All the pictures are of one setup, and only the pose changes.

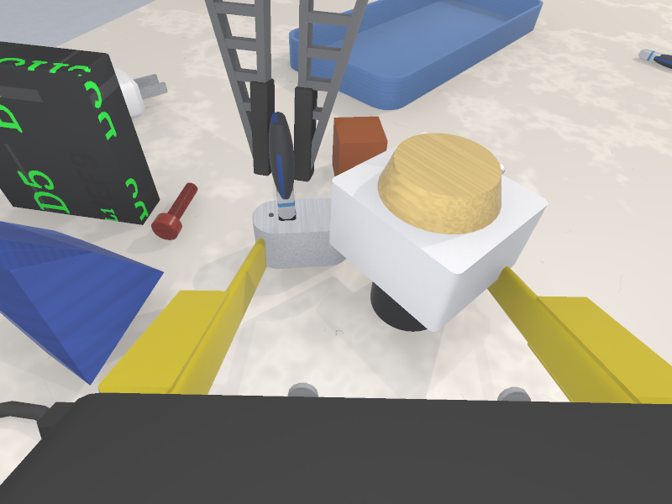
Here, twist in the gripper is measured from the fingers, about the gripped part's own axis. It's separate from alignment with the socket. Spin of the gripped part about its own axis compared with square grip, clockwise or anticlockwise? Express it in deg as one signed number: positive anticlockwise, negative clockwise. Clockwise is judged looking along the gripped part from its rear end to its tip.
20.8
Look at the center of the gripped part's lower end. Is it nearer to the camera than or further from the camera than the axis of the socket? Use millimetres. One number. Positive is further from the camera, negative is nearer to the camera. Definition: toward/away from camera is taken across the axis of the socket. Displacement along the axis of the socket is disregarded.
-6
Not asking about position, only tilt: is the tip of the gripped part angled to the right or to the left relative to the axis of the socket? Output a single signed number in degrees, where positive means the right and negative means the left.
1.1
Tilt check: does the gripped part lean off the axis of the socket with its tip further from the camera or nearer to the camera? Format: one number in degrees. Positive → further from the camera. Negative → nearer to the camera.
1.6
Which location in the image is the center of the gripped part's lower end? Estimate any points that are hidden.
[287, 215]
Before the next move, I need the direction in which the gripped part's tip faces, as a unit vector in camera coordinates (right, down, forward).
[-0.03, 0.65, 0.76]
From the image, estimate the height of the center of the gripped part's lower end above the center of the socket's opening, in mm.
5 mm

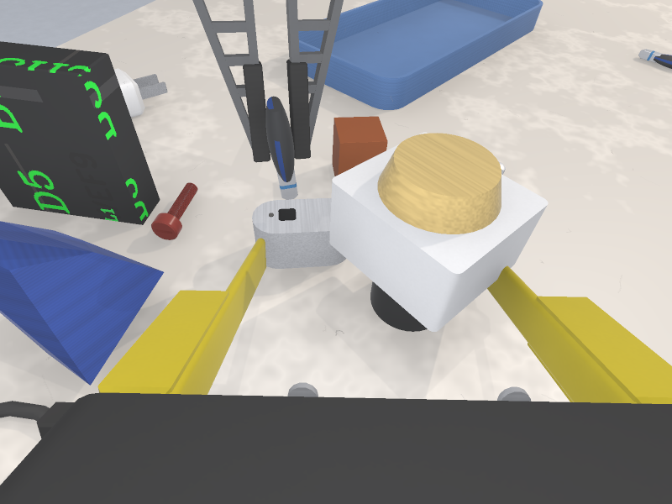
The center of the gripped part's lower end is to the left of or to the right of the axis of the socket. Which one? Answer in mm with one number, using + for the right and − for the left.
1
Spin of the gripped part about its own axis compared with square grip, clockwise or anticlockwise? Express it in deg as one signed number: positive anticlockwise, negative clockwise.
0.4
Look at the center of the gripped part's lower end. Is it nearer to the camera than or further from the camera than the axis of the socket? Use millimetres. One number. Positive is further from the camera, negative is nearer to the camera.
0
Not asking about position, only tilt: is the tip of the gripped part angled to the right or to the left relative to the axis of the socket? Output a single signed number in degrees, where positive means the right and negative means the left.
4.6
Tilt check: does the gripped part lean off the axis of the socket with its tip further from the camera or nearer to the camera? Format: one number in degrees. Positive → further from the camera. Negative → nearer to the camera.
8.4
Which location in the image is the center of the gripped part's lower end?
[289, 196]
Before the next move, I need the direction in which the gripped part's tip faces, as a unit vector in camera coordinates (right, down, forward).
[0.02, 0.55, 0.83]
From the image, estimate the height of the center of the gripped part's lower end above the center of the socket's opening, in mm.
9 mm

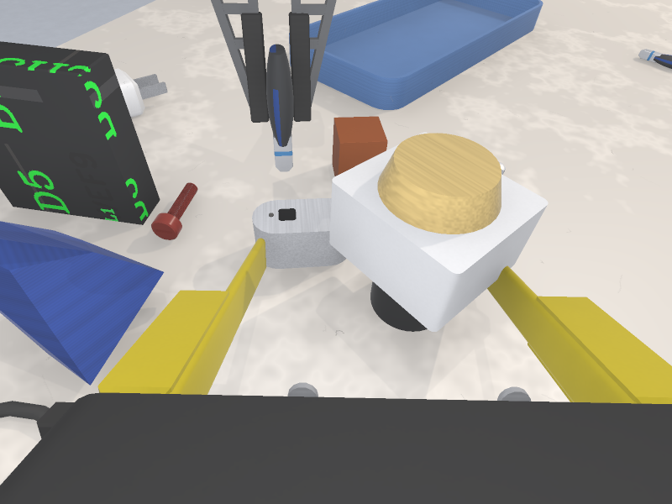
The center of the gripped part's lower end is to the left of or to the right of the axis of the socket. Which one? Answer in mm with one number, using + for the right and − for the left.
0
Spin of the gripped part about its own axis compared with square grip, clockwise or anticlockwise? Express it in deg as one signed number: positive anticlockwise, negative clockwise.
0.0
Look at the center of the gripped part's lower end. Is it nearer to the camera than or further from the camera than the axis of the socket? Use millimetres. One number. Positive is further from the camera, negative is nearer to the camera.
0
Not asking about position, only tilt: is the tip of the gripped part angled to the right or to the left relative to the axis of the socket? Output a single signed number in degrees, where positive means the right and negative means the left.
0.0
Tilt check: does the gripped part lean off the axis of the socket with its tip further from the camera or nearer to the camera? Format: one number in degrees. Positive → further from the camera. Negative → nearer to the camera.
0.0
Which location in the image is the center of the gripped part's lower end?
[284, 168]
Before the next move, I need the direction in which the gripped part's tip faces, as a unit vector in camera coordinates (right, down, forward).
[-0.04, 0.67, 0.74]
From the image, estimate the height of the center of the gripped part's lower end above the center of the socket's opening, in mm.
22 mm

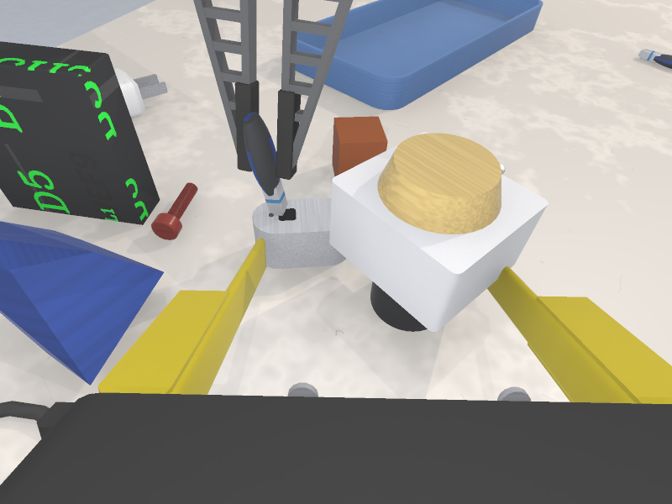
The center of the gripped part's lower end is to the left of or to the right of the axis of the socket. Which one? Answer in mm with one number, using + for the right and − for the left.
-3
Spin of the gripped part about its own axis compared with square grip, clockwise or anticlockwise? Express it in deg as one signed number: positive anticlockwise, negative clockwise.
0.2
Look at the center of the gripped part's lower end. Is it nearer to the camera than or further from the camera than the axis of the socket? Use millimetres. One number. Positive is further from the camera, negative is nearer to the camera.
1
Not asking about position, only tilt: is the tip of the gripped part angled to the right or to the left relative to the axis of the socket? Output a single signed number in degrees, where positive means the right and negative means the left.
9.8
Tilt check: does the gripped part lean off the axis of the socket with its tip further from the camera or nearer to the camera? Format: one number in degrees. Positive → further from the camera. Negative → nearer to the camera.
-2.2
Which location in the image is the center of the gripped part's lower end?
[280, 212]
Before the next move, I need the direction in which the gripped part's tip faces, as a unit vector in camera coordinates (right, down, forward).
[0.13, 0.68, 0.72]
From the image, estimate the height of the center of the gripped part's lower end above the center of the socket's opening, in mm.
0 mm

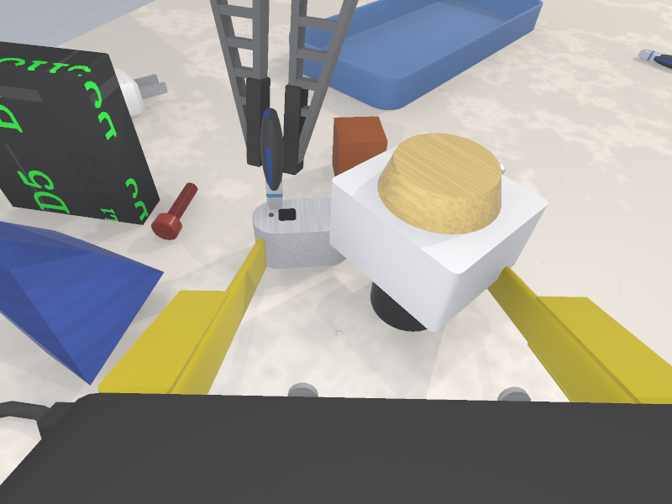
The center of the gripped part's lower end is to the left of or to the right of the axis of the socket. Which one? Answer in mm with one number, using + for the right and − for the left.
-5
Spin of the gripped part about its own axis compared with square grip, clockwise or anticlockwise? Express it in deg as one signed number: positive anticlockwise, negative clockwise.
24.6
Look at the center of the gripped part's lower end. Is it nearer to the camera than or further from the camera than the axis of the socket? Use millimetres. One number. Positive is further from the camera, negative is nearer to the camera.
5
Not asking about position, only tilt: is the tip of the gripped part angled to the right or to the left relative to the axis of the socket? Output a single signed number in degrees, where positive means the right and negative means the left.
-1.5
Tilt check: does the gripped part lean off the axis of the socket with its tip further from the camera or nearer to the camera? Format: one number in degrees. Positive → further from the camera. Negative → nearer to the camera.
1.9
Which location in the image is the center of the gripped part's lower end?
[275, 206]
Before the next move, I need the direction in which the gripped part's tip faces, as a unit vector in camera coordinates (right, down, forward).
[-0.07, 0.65, 0.76]
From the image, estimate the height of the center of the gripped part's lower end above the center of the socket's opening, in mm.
0 mm

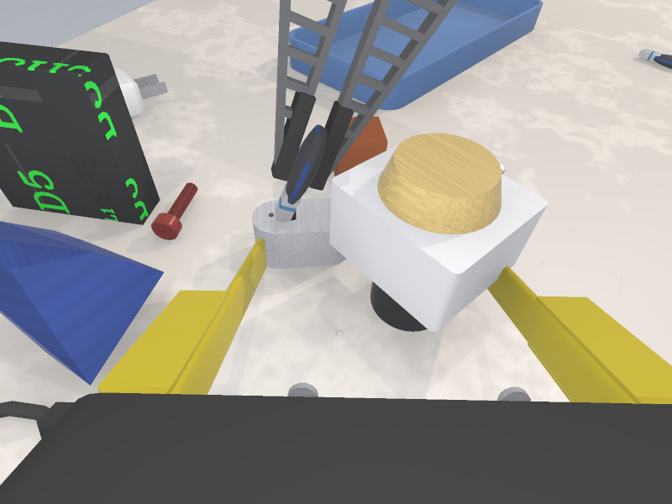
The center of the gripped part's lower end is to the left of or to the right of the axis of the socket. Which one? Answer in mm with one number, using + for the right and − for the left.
-3
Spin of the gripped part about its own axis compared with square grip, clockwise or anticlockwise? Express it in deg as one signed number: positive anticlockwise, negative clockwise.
0.0
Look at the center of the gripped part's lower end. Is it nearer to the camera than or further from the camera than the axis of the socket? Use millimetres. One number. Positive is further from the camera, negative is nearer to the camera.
-3
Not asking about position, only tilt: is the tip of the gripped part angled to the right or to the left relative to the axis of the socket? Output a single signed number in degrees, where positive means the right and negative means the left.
-21.3
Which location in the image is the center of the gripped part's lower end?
[280, 218]
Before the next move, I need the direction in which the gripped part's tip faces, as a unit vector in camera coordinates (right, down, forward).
[-0.40, 0.63, 0.66]
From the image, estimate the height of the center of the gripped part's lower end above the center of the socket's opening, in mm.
1 mm

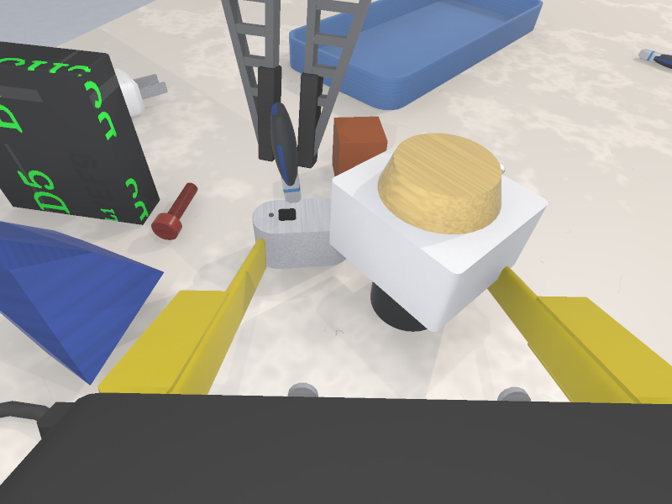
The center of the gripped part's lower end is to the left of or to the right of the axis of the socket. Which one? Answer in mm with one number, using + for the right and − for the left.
3
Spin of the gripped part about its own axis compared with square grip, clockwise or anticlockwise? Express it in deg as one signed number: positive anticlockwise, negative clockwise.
18.9
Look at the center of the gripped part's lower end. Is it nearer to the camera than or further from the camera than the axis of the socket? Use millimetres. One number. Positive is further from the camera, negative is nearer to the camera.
2
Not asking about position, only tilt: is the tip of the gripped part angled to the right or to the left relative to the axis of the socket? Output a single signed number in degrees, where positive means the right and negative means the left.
5.0
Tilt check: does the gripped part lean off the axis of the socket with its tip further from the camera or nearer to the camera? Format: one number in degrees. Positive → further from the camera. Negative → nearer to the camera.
7.6
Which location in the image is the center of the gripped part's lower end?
[293, 199]
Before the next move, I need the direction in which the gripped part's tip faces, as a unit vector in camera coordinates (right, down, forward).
[0.03, 0.56, 0.83]
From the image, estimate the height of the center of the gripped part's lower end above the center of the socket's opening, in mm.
6 mm

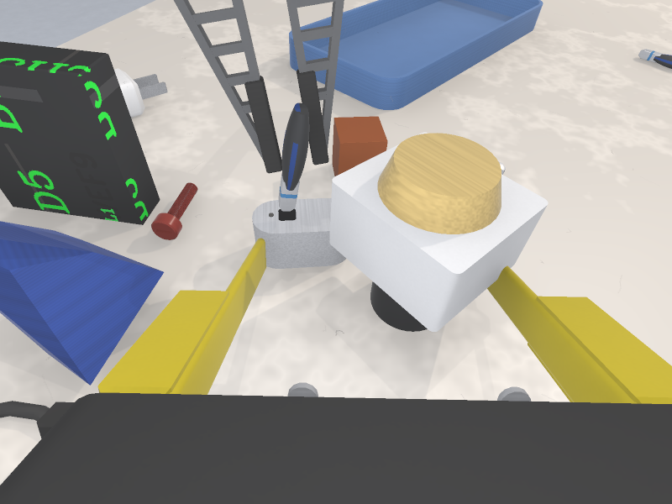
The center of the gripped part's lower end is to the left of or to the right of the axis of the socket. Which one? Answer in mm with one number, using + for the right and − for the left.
0
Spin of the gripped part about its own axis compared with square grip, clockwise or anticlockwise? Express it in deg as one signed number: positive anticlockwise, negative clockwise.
0.2
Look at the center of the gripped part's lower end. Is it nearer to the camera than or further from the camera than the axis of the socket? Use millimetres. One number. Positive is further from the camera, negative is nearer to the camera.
-2
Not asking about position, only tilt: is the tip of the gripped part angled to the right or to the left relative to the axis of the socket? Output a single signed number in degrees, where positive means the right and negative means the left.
-9.4
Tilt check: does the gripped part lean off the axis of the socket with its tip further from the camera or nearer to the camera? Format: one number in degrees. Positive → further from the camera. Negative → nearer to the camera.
-0.9
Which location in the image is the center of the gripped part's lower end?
[285, 208]
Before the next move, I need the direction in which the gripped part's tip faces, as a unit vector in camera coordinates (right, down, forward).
[-0.20, 0.69, 0.70]
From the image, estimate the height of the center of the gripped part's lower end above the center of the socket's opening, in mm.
5 mm
